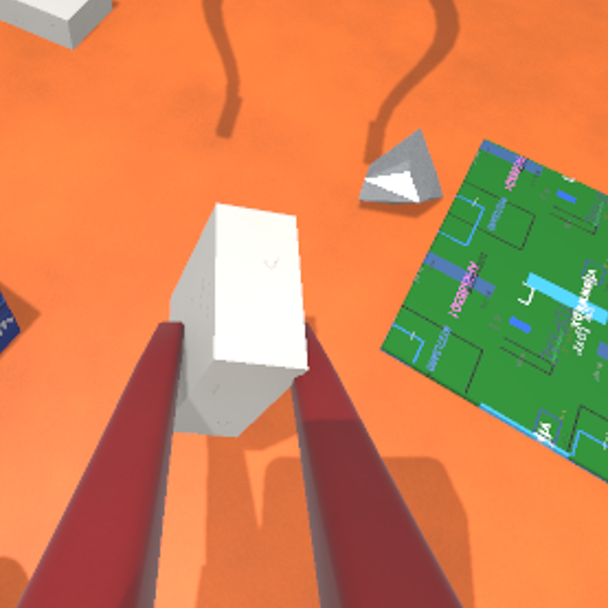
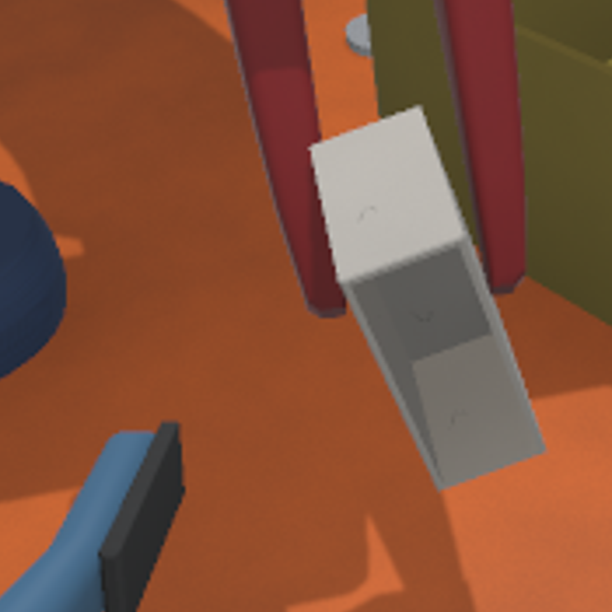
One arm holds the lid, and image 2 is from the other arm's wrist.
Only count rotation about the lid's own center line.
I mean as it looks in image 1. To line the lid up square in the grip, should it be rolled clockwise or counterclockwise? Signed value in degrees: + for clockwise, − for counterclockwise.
-16

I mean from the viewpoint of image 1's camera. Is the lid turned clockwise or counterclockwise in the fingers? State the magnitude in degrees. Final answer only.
clockwise, 16 degrees

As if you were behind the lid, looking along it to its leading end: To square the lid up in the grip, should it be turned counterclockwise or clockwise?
counterclockwise

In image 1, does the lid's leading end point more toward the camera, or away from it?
away

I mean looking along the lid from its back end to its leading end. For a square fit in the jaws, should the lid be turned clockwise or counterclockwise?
counterclockwise

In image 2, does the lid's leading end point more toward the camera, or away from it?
toward
